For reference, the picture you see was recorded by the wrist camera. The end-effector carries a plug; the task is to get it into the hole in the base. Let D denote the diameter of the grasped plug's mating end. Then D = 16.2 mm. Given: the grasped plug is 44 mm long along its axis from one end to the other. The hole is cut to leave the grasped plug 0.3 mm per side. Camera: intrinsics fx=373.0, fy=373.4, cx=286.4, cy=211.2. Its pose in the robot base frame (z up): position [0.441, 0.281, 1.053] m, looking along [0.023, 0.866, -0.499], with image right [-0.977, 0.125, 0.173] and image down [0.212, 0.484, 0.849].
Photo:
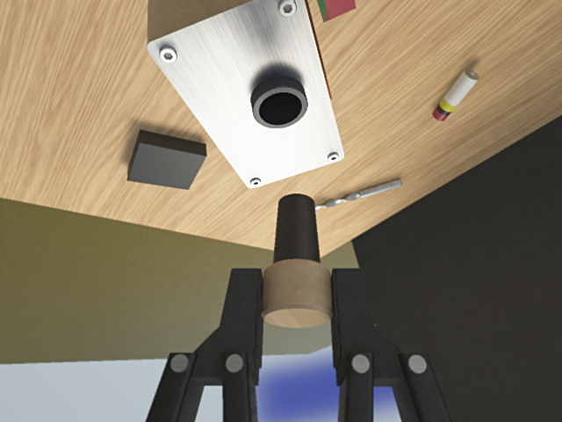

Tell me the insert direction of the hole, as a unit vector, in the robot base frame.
[0.00, 0.00, -1.00]
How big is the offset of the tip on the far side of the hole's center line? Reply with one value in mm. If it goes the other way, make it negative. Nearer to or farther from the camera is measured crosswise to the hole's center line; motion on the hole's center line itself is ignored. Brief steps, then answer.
Tip at (296, 203), hole at (280, 109)
Gap along the axis ≈ 32.5 mm
Pushed straight in, it lands at (282, 139)
Its miss has a component of 29.5 px away from the camera
Scale that way ≈ 1.73 px/mm
Offset = 29.5 / 1.73 = 17.1 mm
Answer: 17.1
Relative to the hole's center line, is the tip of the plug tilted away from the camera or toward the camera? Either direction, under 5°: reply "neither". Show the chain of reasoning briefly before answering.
If it were straight, the plug would be seen about 59° from end-on
It's seen about 56° from end-on
Its rear end leans 59 - 56 = 3° toward the camera, so its tip points away from the camera
Answer: neither
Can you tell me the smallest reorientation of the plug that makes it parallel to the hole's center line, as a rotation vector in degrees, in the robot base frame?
[-3, -10, 0]
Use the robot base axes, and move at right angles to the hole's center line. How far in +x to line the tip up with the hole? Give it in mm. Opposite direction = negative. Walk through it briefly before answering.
Move right ≈ 2.0 mm, along [-1.00, -0.02, 0.00]
Move away from the camera ≈ -17.1 mm, along [-0.02, 1.00, 0.00]
x: 2.0 × -1.0 + -17.1 × -0.02 = -1.7 mm
Answer: -1.7
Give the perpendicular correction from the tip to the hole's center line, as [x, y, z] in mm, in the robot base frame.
[-1.7, -17.1, 0.0]
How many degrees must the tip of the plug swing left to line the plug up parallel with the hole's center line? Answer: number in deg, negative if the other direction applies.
10
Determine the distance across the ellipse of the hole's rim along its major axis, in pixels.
44 px
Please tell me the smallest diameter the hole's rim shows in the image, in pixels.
32 px
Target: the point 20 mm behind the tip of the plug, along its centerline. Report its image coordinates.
(296, 251)
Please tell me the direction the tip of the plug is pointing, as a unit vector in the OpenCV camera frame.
[0.01, -0.84, 0.54]
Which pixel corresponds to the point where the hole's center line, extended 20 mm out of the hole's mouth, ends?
(289, 149)
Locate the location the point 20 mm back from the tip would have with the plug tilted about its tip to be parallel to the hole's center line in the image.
(306, 251)
